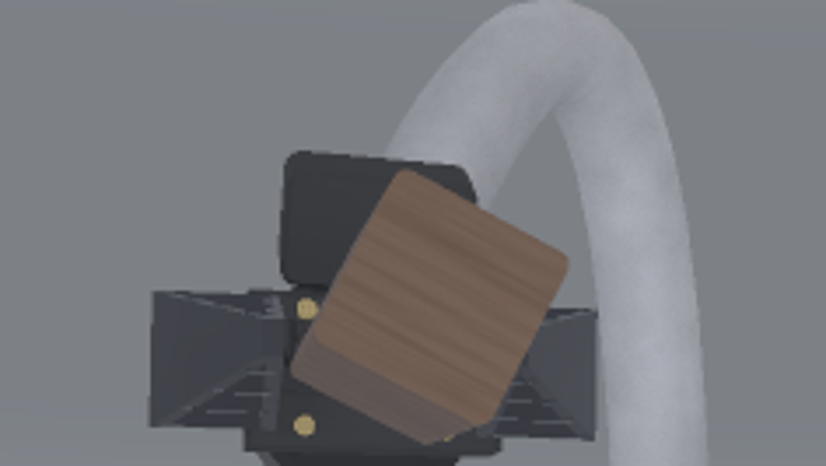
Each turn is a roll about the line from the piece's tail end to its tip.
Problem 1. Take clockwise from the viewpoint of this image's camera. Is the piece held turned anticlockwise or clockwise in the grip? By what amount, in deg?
clockwise, 26°

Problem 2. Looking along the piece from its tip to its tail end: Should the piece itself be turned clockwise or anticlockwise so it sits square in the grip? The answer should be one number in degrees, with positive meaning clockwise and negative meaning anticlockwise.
-26
